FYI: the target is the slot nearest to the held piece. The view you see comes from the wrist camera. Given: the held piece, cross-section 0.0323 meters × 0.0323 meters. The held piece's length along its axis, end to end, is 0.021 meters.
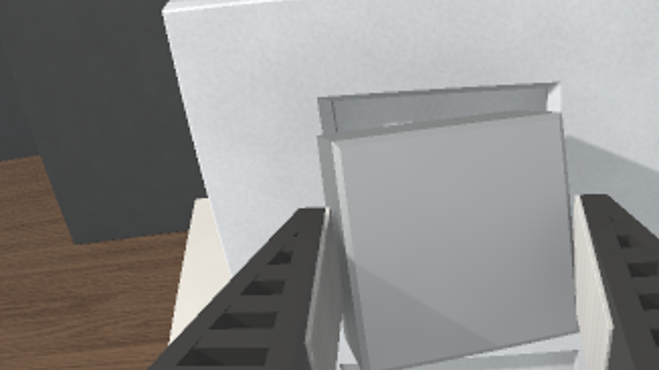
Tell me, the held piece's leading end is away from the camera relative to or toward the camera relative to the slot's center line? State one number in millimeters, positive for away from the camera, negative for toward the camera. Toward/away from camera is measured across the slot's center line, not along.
-4.3
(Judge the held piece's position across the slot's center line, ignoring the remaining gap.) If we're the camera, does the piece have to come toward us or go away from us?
away from us
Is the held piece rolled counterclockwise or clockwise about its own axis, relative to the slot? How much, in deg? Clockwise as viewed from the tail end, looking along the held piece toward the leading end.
1° clockwise
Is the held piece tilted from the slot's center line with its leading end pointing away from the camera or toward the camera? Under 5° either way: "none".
Away
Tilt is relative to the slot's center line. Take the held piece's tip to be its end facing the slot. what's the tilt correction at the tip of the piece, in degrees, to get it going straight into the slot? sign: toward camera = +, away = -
+28°
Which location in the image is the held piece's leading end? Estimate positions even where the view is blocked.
[429, 222]
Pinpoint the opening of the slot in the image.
[446, 189]
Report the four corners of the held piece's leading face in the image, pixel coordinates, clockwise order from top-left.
[322, 140], [509, 115], [527, 296], [348, 329]
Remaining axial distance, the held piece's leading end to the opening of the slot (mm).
15.1 mm
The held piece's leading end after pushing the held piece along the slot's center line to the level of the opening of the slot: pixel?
[428, 169]
